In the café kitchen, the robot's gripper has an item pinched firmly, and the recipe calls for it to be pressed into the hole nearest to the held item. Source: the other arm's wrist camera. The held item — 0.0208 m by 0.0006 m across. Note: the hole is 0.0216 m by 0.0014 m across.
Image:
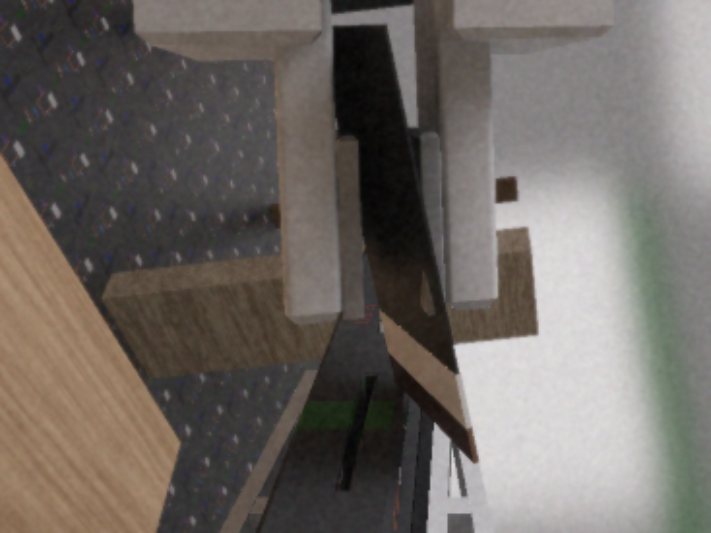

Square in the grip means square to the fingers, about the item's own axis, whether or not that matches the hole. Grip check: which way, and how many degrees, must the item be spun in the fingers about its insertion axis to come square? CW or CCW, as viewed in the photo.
CW 17°
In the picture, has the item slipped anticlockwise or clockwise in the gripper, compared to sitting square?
anticlockwise
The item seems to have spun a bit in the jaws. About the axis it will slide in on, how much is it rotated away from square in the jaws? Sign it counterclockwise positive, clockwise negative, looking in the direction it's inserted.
17°
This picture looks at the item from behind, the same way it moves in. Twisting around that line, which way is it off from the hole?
Counterclockwise.
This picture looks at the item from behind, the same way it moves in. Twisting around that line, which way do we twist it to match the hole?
Clockwise.
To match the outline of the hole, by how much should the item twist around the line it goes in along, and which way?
Clockwise, 29°.
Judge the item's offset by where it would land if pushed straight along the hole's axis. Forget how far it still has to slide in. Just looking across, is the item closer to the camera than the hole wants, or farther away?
closer
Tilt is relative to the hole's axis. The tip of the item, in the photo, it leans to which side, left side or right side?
right
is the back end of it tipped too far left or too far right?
left
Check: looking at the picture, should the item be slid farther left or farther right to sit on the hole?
Farther left
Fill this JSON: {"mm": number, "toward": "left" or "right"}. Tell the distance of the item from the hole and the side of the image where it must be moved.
{"mm": 8.4, "toward": "left"}
